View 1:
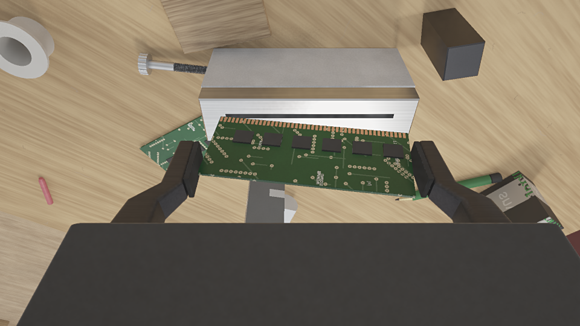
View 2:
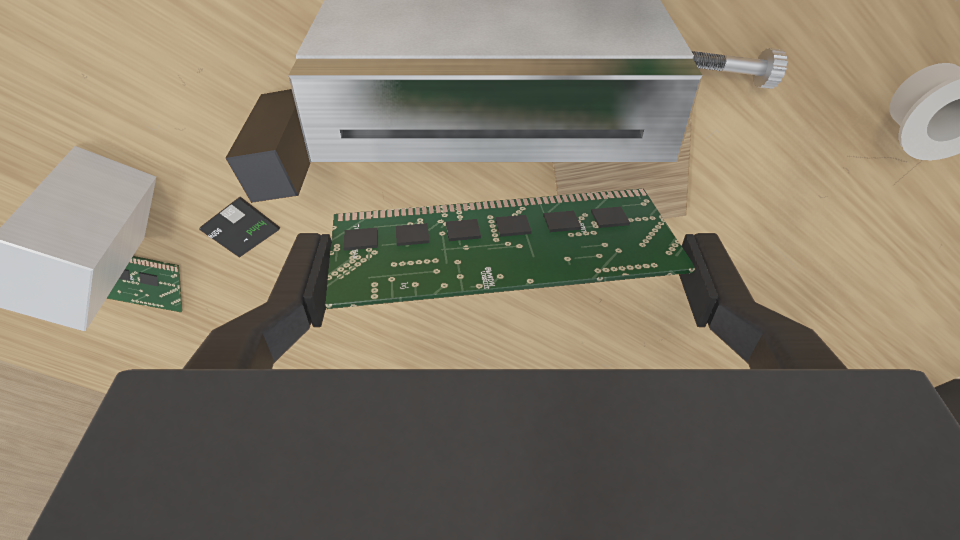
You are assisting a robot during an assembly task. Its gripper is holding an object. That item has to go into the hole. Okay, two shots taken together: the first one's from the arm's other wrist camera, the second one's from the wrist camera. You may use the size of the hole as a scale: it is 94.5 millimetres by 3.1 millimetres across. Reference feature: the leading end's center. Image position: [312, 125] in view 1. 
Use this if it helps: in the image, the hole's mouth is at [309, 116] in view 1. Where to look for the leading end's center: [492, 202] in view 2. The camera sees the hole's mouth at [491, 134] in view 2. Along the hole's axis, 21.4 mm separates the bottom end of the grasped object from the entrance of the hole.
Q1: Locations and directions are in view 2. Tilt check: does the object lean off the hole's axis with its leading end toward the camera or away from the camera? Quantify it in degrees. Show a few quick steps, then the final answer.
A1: If it were straight, the object would be seen about 38° from end-on
It's seen about 35° from end-on
Its back end leans 38 - 35 = 3° toward the camera, so its leading end points away from the camera
Answer: away, 3°
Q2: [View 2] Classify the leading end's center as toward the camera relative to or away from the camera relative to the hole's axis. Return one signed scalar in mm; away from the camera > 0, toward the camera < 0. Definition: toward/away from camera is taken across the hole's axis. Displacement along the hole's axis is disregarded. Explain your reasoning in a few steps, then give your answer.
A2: View 2: leading end at [492, 202], hole at [491, 134]
View 1: leading end at [312, 125], hole at [309, 116]
Let g be the gap along the axis, d the offset away from view 2's camera, and s the offset to the right in view 2
s ≈ -0.2 mm
In view 2 it looks 19.9 mm out along the axis: 0.52 g + 0.85 d = 19.9
In view 1 it looks 4.6 mm out along the axis: 0.6 g - 0.8 d - 0.05 s = 4.6
Solving: g = 21.4 mm, d = 10.3 mm
Answer: +10.3
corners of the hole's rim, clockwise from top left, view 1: [227, 113], [392, 113], [391, 118], [227, 118]
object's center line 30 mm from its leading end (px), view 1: [305, 170]
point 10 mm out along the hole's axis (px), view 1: [310, 127]
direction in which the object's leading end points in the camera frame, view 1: [0.14, -0.74, 0.66]
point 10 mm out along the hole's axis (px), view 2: [492, 151]
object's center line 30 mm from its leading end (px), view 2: [510, 267]
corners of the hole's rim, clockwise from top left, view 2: [342, 129], [641, 129], [639, 138], [344, 138]
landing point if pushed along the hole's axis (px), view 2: [491, 161]
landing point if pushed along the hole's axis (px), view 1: [310, 100]
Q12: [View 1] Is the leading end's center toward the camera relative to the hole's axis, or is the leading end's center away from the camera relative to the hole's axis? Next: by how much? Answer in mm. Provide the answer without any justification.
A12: toward, 10.2 mm
